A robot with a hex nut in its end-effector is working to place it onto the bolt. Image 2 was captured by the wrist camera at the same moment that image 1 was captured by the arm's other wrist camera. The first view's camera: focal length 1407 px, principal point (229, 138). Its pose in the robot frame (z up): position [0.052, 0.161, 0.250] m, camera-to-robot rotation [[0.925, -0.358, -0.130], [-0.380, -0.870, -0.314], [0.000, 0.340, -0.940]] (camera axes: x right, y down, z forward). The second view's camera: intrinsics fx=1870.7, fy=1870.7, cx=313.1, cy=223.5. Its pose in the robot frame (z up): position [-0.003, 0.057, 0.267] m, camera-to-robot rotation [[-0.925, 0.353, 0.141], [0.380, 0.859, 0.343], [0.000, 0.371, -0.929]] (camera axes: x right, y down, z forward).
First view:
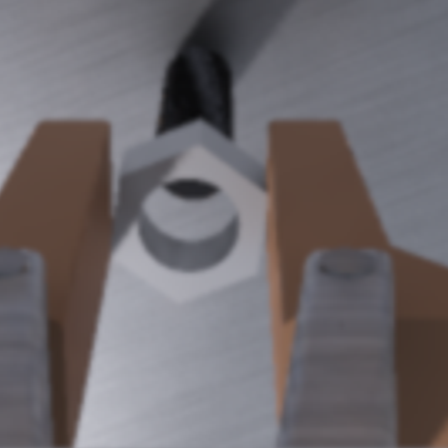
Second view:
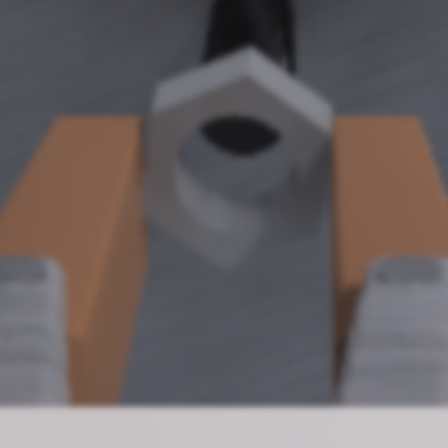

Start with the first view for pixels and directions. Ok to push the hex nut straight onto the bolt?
Yes. It's lined up and straight, so push it straight on.
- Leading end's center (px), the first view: (190, 195)
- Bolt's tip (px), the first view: (192, 164)
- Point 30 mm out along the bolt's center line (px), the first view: (185, 273)
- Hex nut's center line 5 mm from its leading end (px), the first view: (189, 213)
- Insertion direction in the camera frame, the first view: [0.00, -0.34, 0.94]
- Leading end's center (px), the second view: (239, 142)
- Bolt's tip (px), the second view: (243, 110)
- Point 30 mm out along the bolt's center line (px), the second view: (230, 225)
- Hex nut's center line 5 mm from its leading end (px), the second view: (237, 160)
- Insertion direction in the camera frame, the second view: [0.00, -0.37, 0.93]
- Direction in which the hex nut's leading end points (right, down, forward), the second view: [0.00, -0.37, 0.93]
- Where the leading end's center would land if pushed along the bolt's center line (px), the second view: (243, 109)
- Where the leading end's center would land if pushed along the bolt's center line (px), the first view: (192, 165)
